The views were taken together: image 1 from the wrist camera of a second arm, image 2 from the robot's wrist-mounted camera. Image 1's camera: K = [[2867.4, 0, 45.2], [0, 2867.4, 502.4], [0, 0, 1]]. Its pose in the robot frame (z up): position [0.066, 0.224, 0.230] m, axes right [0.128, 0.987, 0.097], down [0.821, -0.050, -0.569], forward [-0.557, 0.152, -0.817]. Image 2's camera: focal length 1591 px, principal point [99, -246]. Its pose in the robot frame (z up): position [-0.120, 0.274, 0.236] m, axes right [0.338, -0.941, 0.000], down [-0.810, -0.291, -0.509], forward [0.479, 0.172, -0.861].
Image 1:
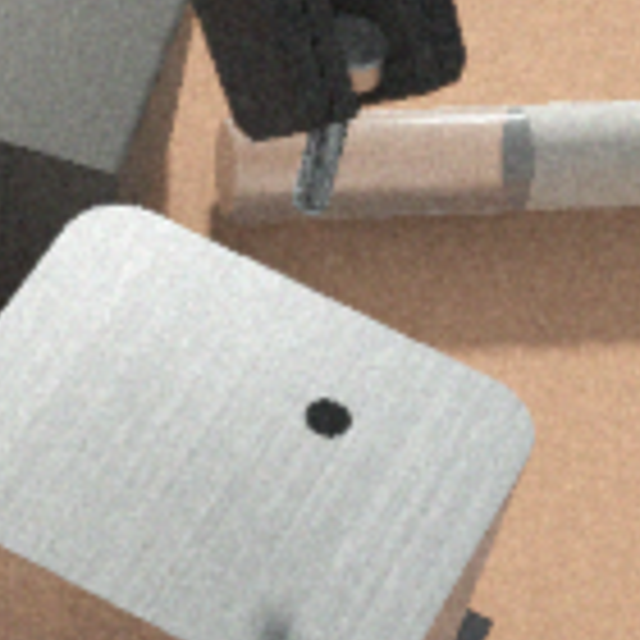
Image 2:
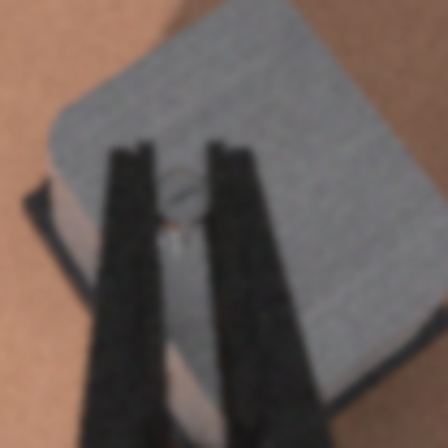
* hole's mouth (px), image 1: [327, 418]
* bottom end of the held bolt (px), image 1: [309, 201]
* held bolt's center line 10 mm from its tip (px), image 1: [332, 115]
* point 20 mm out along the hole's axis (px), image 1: [374, 262]
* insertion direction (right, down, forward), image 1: [-0.10, 0.57, 0.82]
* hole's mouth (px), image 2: [178, 183]
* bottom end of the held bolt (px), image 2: [174, 242]
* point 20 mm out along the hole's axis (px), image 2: [186, 133]
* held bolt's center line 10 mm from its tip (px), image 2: [178, 218]
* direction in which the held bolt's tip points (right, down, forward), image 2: [0.00, 0.51, 0.86]
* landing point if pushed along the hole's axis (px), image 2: [169, 273]
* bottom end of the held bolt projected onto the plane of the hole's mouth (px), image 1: [278, 319]

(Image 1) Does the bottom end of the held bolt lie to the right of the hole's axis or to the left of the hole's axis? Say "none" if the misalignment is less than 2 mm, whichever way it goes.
left

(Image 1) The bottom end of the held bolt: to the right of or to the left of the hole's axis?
left

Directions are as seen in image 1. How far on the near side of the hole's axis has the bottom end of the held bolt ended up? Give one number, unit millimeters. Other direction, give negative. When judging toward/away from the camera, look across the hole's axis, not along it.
-9
